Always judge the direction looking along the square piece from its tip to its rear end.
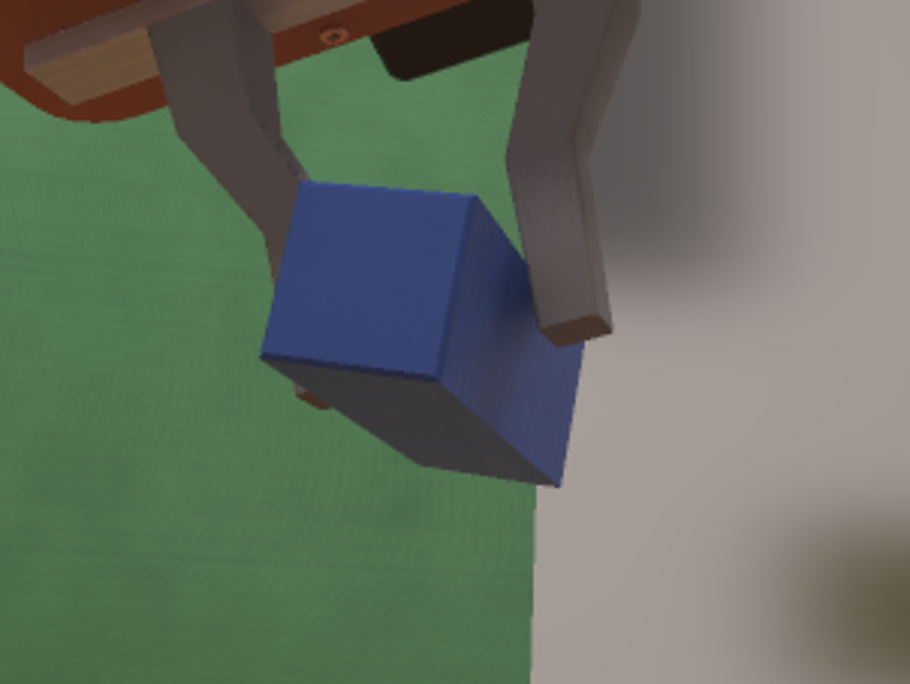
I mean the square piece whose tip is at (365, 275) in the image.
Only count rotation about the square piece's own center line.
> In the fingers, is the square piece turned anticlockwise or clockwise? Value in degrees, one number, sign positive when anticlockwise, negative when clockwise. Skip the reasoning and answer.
-21
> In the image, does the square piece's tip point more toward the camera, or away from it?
toward
